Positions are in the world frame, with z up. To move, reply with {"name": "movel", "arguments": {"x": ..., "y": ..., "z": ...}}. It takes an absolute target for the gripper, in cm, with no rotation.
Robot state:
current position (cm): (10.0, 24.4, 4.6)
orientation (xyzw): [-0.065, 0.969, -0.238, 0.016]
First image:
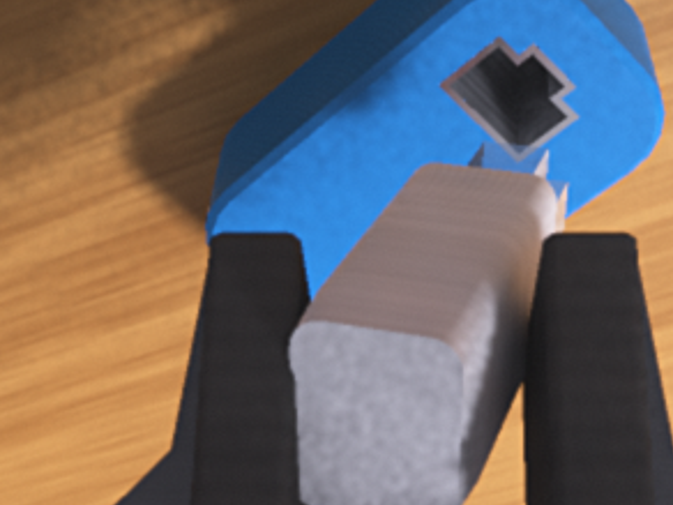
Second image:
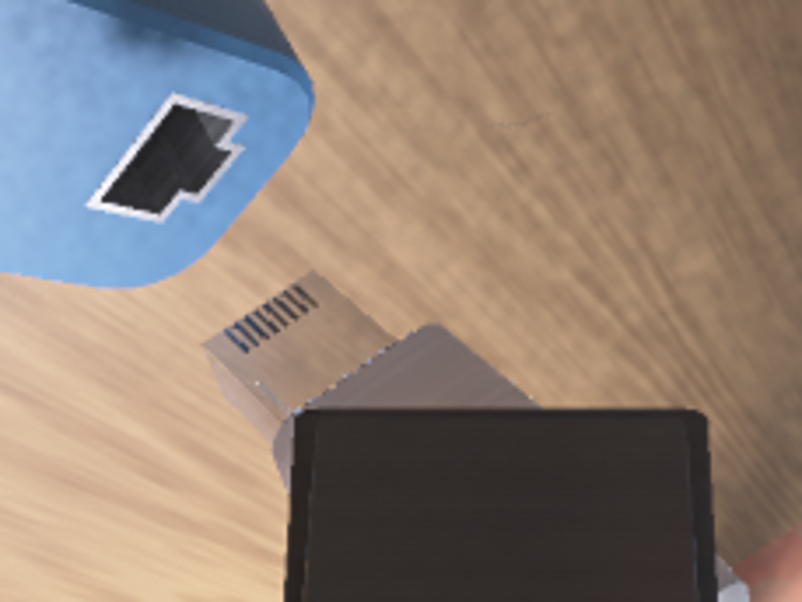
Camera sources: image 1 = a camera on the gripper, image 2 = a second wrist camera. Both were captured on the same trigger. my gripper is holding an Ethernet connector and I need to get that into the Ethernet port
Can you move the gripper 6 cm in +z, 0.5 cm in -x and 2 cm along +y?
{"name": "movel", "arguments": {"x": 9.5, "y": 26.4, "z": 10.6}}
